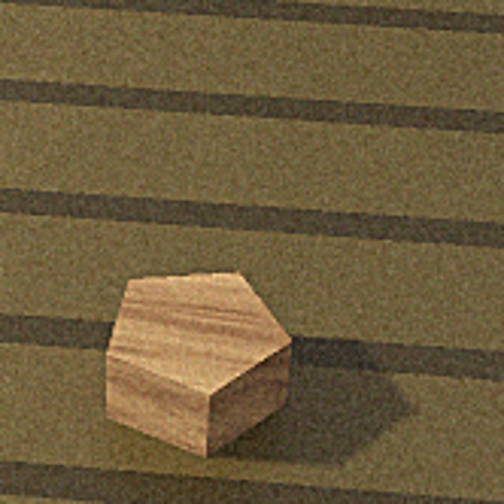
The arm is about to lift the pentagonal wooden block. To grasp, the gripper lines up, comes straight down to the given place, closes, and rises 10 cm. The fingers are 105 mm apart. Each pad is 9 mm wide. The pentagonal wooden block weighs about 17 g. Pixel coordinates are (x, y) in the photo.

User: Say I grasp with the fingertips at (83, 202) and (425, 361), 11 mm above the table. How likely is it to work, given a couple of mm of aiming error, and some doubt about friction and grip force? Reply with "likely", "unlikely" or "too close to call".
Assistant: unlikely
